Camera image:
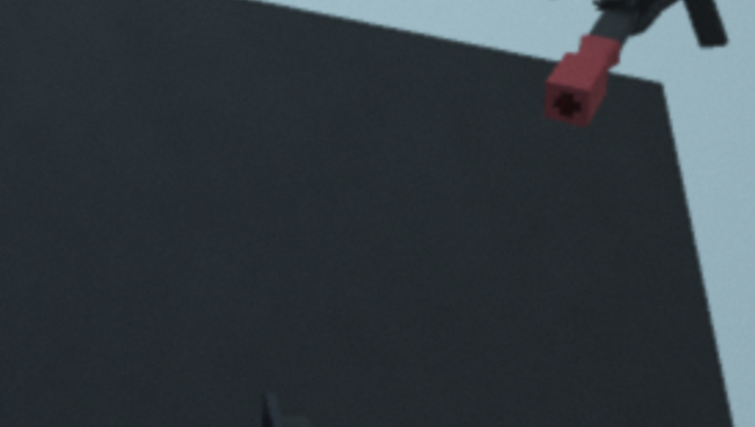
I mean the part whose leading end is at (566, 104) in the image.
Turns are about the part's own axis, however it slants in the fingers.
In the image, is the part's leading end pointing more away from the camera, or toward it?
toward

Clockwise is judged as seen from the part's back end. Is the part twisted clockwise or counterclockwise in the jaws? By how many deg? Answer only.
counterclockwise, 22°
